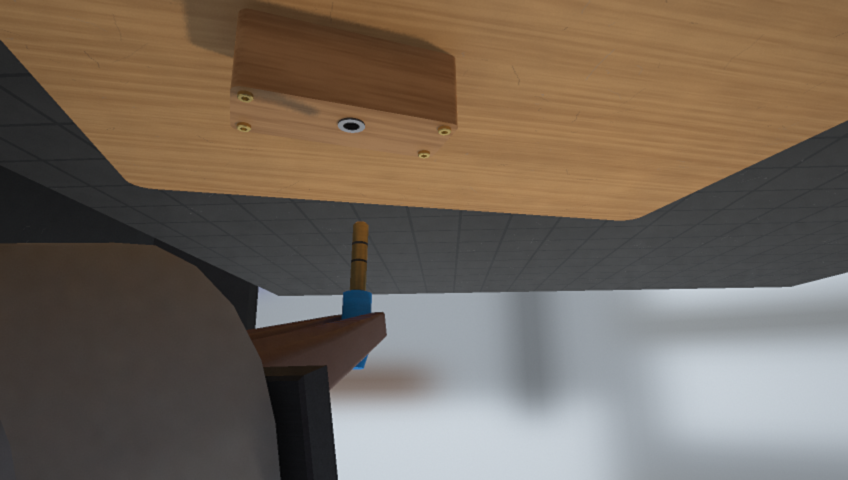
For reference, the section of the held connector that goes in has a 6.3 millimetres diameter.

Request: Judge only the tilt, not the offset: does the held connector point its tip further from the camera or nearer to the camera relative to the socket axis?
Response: further

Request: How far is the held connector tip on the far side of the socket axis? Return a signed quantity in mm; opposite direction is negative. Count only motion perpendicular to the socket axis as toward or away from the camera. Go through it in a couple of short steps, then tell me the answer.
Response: Tip at (361, 223), socket at (351, 126)
Gap along the axis ≈ 41.9 mm
Pushed straight in, it lands at (363, 131)
Its miss has a component of 4.2 px further from the camera
Scale that way ≈ 1.11 px/mm
Offset = 4.2 / 1.11 = 3.8 mm
Final answer: 3.8
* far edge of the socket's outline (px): (351, 130)
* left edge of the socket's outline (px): (343, 125)
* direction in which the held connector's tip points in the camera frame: [0.00, -0.93, 0.37]
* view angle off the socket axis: 62°
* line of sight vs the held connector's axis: 67°
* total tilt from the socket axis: 6°
